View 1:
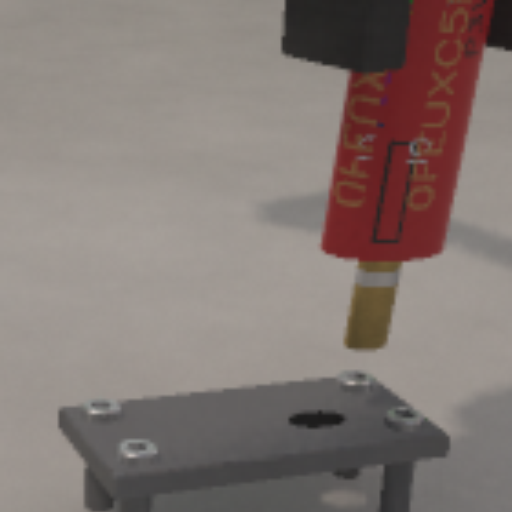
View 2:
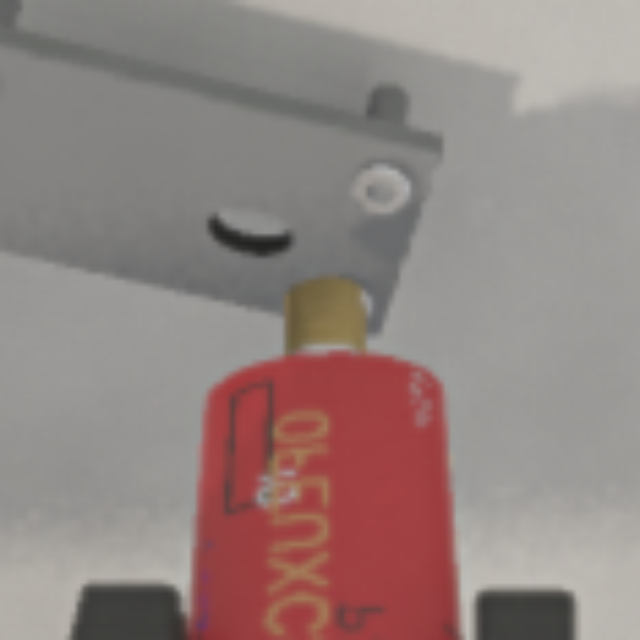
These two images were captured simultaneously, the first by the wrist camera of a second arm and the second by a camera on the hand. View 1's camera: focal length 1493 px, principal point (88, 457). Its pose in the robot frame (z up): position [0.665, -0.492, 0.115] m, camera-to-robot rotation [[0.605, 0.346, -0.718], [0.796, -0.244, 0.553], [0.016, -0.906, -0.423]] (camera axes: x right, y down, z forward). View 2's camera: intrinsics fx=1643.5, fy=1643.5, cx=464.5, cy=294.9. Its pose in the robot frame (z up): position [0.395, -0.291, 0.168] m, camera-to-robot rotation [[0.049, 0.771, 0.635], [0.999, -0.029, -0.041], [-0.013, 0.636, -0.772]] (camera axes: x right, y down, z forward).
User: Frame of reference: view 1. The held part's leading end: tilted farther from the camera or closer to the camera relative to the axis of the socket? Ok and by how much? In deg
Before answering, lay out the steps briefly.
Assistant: If it were straight, the held part would be seen about 70° from end-on
It's seen about 72° from end-on
Its rear end leans 72 - 70 = 2° farther from the camera, so its leading end points closer to the camera
Answer: closer, 2 degrees
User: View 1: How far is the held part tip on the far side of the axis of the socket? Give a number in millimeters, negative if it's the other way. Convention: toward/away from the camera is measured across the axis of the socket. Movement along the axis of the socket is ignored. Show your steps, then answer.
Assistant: View 1: leading end at (364, 344), socket at (317, 419)
View 2: leading end at (325, 294), socket at (250, 232)
Let g be the gap along the axis, d the offset away from view 1's camera, and s the offset to the right in view 1
s ≈ 6.6 mm
In view 1 it looks 13.1 mm out along the axis: 0.92 g + 0.39 d - 0.01 s = 13.1
In view 2 it looks 5.1 mm out along the axis: 0.62 g - 0.67 d + 0.42 s = 5.1
Solving: g = 11.3 mm, d = 7.0 mm
Answer: 7.0
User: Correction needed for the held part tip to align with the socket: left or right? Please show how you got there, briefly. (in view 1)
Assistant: Leading end at (364, 344), socket at (317, 419)
Gap along the axis ≈ 11.3 mm
Pushed straight in, it lands at (358, 407)
Its miss has a component of 40.2 px right
Scale that way ≈ 6.07 px/mm
Offset = 40.2 / 6.07 = 6.6 mm
Answer: left
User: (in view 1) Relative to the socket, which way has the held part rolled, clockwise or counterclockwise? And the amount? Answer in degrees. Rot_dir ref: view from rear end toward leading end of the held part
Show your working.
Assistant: Across its leading end, its midline runs from (353, 339) to (376, 349)
Matched to the socket, that would run from (357, 339) to (372, 349)
So it's rolled about 19° counterclockwise
Answer: counterclockwise, 19 degrees
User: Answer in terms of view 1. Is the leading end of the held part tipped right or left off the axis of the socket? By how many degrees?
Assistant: left, 4 degrees
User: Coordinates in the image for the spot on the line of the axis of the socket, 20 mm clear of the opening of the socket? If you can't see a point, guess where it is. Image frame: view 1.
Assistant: (327, 305)
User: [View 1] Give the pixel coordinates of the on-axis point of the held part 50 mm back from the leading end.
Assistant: (421, 37)
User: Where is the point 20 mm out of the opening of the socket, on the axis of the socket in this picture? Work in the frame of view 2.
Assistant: (228, 346)
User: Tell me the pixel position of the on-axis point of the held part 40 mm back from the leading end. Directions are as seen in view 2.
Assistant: (324, 581)
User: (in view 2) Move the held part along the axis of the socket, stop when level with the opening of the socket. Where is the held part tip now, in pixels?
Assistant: (332, 232)
